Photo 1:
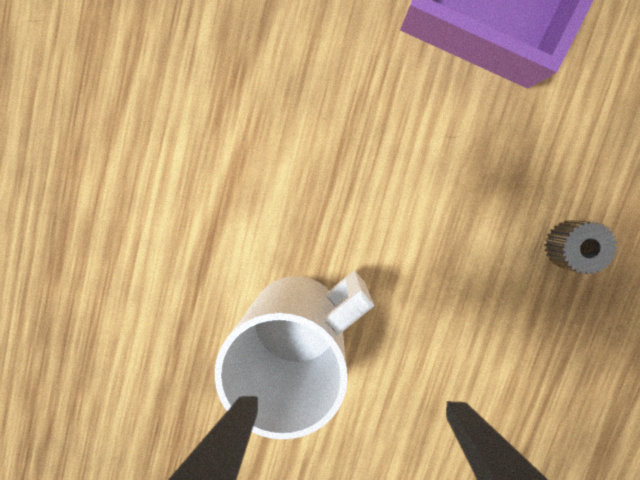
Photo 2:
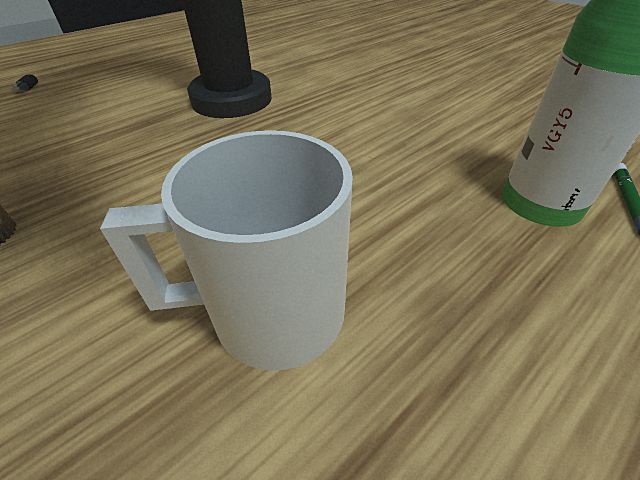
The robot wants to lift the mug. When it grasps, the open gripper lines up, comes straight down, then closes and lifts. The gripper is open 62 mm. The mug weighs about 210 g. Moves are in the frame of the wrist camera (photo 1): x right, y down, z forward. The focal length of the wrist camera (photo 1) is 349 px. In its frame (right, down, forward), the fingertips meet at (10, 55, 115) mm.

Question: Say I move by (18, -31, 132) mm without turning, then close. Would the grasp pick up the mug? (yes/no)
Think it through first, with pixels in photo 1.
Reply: Open fingertips: (315, 272) and (403, 274)
Their height above the table: 30 mm
Way in: clear.
The fingers overlap it by 49 mm from their tips.
They only catch its edge, so the first finger pushes it aside.
Answer: no
